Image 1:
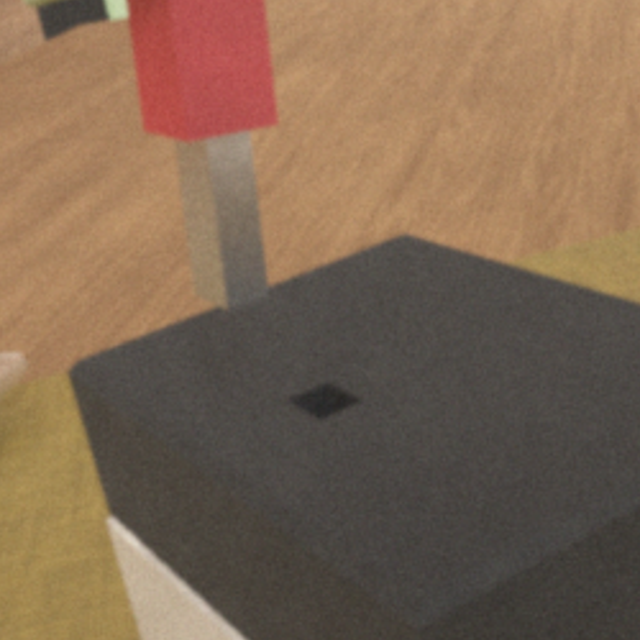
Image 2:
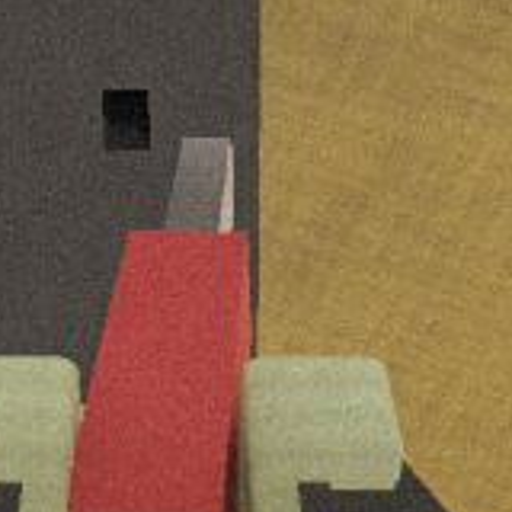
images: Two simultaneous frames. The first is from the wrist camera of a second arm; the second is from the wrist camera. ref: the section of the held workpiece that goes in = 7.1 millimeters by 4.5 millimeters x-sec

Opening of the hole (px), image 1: (323, 400)
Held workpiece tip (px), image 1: (231, 297)
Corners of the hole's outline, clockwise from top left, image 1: (286, 400), (327, 382), (362, 400), (320, 419)
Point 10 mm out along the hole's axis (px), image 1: (302, 313)
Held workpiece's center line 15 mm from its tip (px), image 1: (212, 146)
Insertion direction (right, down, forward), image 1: [0.19, 0.94, 0.28]
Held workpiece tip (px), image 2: (209, 168)
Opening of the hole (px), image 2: (126, 120)
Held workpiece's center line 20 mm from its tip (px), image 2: (187, 309)
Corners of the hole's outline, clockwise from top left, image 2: (101, 89), (148, 88), (150, 150), (104, 151)
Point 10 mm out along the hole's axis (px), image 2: (123, 171)
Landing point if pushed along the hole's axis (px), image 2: (203, 87)
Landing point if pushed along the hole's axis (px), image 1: (269, 443)
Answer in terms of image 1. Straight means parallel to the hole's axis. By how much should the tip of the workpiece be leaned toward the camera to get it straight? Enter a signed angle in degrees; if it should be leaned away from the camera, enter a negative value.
-2°
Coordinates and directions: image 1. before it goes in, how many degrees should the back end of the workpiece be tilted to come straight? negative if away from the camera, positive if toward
+2°
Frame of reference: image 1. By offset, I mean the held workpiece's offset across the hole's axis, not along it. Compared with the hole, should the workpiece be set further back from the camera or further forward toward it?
Further back
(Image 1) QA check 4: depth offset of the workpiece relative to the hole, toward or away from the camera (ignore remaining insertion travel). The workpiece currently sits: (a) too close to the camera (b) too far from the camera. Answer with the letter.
a
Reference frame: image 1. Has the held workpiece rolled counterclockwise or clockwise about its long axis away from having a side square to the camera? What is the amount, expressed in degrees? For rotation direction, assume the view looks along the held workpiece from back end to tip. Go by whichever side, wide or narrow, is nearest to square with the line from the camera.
25° counterclockwise
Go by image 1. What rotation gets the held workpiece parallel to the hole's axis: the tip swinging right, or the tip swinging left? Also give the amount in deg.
7° right
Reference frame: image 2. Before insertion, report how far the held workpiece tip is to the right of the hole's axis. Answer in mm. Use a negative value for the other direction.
8.4
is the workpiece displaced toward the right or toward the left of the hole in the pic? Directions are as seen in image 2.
toward the right
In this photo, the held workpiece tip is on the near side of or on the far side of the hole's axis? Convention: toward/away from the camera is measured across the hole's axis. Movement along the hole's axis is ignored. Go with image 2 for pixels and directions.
Near side
